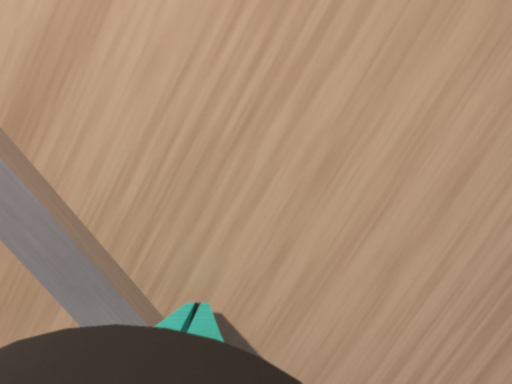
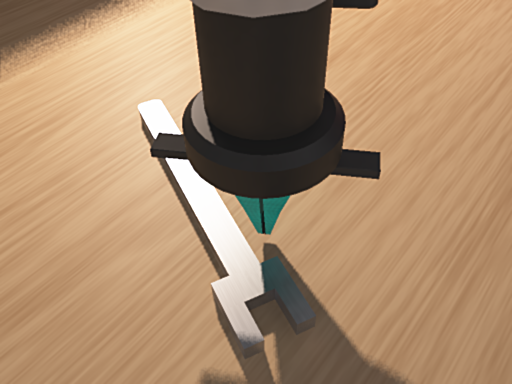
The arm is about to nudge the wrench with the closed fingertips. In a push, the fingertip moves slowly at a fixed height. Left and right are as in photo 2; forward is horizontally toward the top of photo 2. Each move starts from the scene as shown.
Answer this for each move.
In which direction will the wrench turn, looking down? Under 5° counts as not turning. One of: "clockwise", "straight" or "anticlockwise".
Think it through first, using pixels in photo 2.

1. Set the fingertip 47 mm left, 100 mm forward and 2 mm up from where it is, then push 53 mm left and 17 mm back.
Center of mass: [206, 207]
Path: [200, 127] to [124, 143]
Looking along the push, its line passes 79 mm right of the center of mass.
Pushing on the right turns it counterclockwise.
Answer: anticlockwise

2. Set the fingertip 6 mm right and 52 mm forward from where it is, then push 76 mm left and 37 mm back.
Center of mass: [206, 207]
Path: [272, 172] to [153, 214]
Looking along the push, its line passes 10 mm right of the center of mass.
Pushing on the right turns it counterclockwise.
Answer: anticlockwise

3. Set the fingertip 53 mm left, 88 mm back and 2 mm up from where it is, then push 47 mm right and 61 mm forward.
Center of mass: [206, 207]
Path: [156, 373] to [254, 267]
Looking along the push, its line passes 53 mm right of the center of mass.
Pushing on the right turns it counterclockwise.
Answer: anticlockwise

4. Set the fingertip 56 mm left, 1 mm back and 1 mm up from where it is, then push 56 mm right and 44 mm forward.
Center of mass: [206, 207]
Path: [171, 233] to [264, 181]
Looking along the push, its line passes 5 mm right of the center of mass.
Pushing on the right turns it counterclockwise.
Answer: anticlockwise

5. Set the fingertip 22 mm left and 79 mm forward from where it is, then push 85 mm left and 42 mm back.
Center of mass: [206, 207]
Path: [232, 146] to [100, 189]
Looking along the push, its line passes 47 mm right of the center of mass.
Pushing on the right turns it counterclockwise.
Answer: anticlockwise
